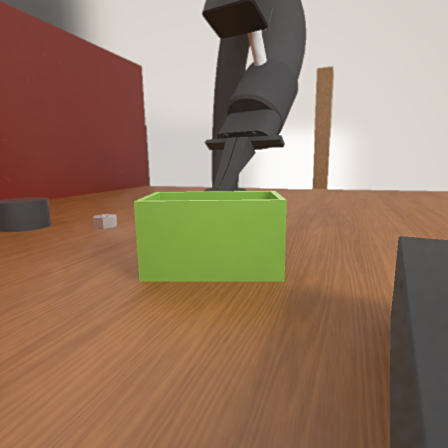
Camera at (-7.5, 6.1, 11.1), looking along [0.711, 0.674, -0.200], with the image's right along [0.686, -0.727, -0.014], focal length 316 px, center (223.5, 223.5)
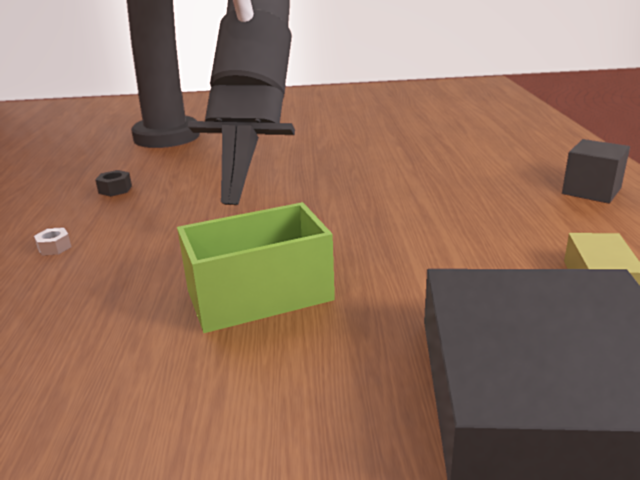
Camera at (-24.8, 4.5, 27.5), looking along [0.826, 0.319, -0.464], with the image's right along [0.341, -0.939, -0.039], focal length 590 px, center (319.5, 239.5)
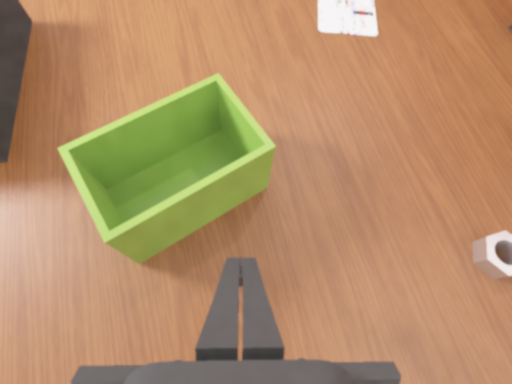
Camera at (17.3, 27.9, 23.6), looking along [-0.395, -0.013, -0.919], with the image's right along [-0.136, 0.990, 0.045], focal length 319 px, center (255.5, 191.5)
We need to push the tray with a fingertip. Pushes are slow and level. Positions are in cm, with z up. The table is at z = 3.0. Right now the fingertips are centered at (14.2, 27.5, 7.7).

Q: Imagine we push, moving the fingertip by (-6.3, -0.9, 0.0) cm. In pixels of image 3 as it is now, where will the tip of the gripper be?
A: (242, 149)

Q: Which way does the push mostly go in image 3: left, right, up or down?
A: up

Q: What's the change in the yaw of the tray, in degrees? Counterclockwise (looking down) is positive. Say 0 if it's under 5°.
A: 16
